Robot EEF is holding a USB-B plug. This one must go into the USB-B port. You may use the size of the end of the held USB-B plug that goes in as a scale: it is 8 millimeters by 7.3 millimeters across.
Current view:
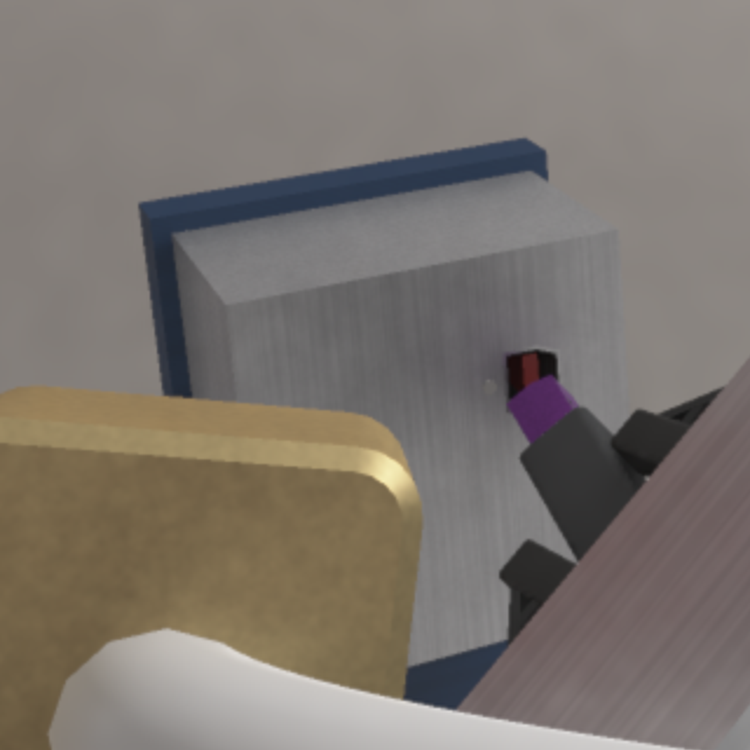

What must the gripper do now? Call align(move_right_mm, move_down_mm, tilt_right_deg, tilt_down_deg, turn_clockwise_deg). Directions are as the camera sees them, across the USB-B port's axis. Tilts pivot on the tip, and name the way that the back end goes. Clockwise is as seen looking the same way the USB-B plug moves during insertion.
align(0.3, -2.1, 1, -15, 37)
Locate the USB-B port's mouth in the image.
[533, 377]
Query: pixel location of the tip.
[541, 401]
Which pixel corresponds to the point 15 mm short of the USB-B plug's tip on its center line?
[580, 465]
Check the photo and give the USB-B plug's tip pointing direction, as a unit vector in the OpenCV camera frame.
[-0.41, -0.47, 0.78]
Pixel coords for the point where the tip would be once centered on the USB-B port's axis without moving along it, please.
[543, 386]
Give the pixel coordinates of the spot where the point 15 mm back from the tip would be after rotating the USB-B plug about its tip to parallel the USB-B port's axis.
[582, 439]
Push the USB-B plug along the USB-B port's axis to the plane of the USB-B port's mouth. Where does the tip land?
[531, 391]
